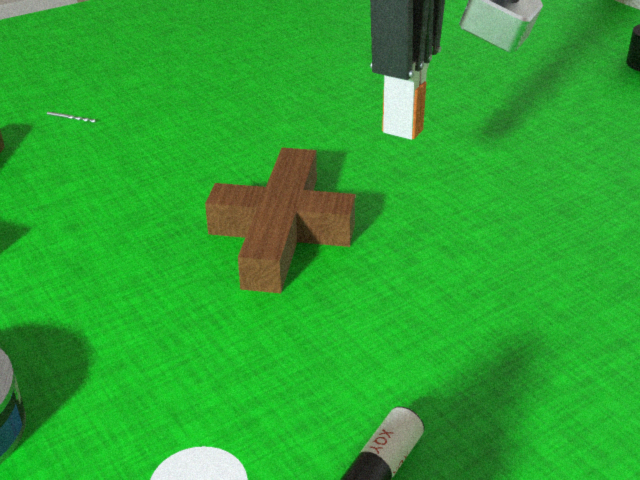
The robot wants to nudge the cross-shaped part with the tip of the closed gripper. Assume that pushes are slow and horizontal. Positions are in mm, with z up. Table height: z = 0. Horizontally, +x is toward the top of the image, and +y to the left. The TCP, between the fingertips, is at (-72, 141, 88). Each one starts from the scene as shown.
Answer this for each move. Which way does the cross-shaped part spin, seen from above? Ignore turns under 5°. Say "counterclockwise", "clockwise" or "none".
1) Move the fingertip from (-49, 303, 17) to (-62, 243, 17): none
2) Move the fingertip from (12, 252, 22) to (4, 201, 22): clockwise
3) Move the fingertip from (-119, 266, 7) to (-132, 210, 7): counterclockwise
